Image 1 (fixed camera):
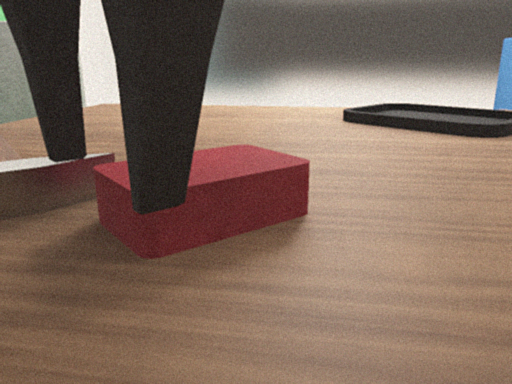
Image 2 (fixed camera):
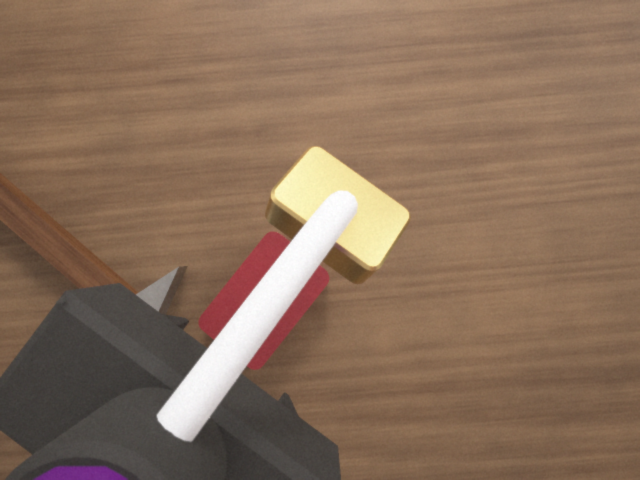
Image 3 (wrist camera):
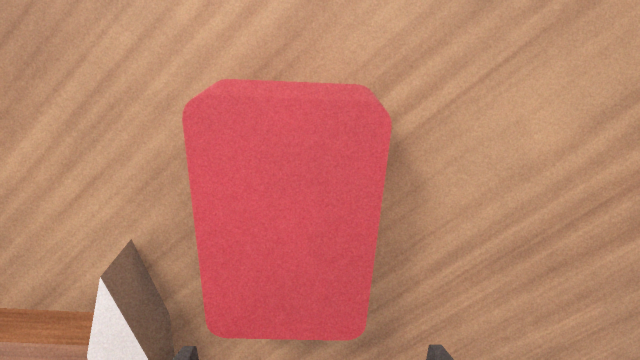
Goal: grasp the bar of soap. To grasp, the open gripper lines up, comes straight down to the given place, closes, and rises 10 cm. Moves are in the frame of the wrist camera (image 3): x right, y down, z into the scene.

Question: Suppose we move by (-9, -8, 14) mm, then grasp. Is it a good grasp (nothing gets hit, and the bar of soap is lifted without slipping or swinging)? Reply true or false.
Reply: false

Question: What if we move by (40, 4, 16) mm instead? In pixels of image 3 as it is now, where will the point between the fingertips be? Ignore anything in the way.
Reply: (414, 348)
